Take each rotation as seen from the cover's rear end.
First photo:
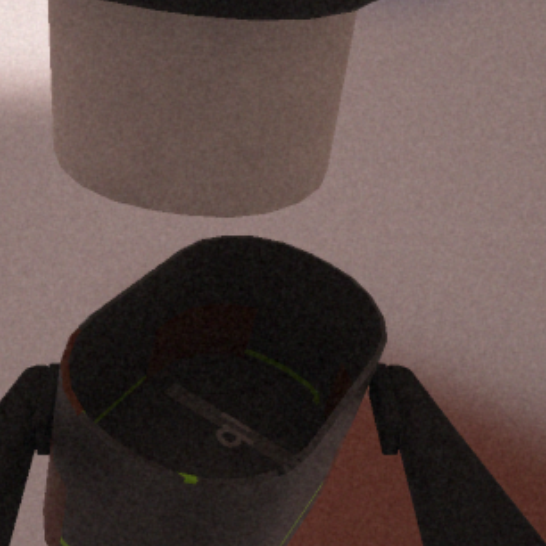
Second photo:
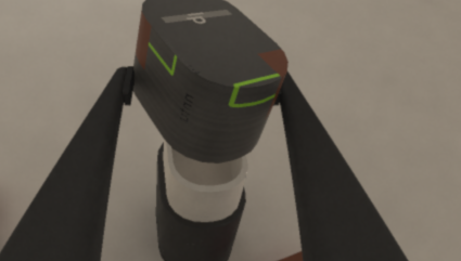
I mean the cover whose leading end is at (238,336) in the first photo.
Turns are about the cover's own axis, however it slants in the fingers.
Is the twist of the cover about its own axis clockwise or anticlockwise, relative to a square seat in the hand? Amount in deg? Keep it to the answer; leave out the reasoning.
31.4° anticlockwise
